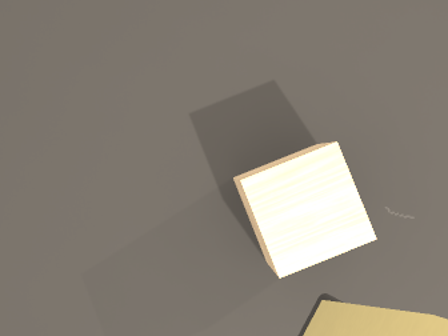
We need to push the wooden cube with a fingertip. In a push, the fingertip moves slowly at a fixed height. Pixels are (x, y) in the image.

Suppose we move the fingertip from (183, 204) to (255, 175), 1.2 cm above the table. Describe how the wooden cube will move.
It slides, and turns clockwise by about 35° (seen from above).
